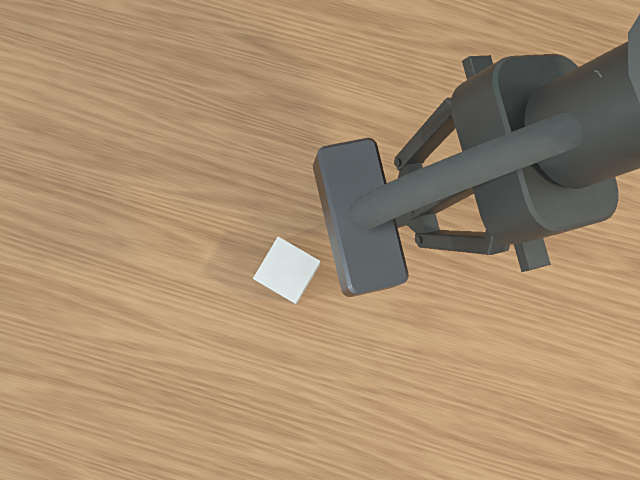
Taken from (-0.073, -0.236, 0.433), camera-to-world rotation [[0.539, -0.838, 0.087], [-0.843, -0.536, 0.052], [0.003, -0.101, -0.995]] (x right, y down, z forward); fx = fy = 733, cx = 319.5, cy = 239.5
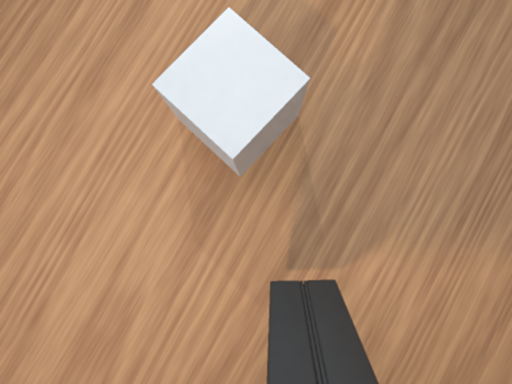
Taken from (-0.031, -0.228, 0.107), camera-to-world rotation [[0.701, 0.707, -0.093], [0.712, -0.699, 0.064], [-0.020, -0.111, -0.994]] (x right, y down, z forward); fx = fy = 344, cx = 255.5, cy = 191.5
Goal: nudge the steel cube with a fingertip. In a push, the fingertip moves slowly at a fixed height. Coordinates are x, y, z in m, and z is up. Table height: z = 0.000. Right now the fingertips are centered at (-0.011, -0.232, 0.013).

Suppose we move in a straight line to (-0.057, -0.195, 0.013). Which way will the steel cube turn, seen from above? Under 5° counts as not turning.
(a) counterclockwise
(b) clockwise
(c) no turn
a
